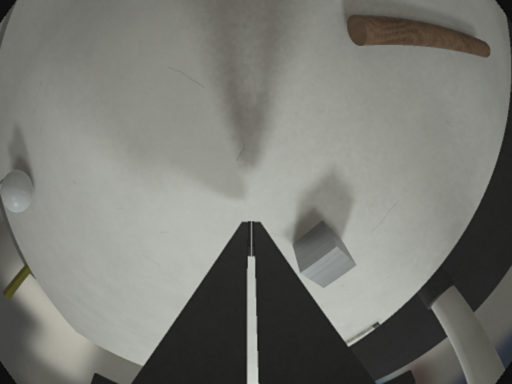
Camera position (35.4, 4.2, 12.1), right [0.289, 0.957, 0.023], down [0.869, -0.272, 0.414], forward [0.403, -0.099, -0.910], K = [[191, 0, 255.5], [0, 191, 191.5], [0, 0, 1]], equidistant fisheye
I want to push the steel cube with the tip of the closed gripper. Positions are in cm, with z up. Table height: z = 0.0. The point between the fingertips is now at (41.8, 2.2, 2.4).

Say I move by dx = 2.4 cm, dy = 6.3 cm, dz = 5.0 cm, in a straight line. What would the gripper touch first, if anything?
Nothing
